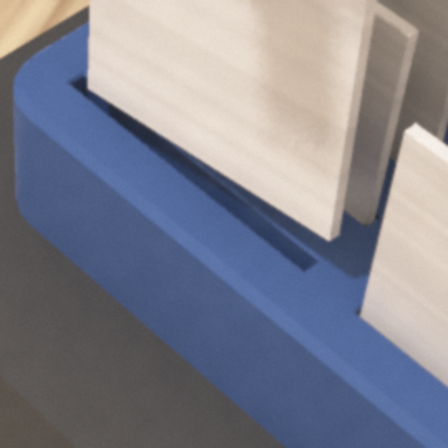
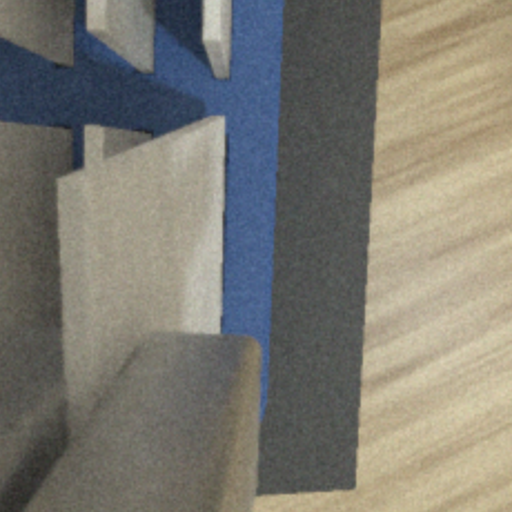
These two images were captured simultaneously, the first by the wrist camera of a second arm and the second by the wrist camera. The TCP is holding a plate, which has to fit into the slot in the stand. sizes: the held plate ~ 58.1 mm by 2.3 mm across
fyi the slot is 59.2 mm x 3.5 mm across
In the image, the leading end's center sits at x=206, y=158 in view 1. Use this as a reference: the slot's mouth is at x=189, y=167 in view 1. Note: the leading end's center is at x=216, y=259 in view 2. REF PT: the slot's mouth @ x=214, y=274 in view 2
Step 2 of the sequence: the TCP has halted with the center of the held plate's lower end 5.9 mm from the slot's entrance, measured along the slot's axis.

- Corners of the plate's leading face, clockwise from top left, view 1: x=88, y=89, x=98, y=84, x=337, y=235, x=328, y=241
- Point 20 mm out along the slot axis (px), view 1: x=197, y=83
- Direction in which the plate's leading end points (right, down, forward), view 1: [0.00, 0.72, 0.69]
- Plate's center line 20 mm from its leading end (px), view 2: x=196, y=295
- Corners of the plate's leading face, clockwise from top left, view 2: x=213, y=116, x=225, y=117, x=219, y=388, x=208, y=388
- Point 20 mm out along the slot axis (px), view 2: x=209, y=297
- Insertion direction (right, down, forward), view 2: [-0.20, -0.09, 0.98]
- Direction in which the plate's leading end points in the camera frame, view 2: [-0.06, -0.22, 0.97]
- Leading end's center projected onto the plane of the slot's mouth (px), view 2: x=217, y=254
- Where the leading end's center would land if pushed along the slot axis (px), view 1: x=203, y=182
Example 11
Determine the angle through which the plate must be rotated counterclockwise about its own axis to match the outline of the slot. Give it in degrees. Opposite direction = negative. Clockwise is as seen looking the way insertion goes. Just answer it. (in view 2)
0
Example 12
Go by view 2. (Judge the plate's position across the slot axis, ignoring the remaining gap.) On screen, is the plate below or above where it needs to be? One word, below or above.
above
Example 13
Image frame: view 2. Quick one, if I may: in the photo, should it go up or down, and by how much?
Down, 4.3 mm
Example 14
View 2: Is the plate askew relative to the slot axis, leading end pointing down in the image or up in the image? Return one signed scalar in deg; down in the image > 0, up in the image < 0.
-7
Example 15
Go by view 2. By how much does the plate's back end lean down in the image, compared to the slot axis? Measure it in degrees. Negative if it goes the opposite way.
+7
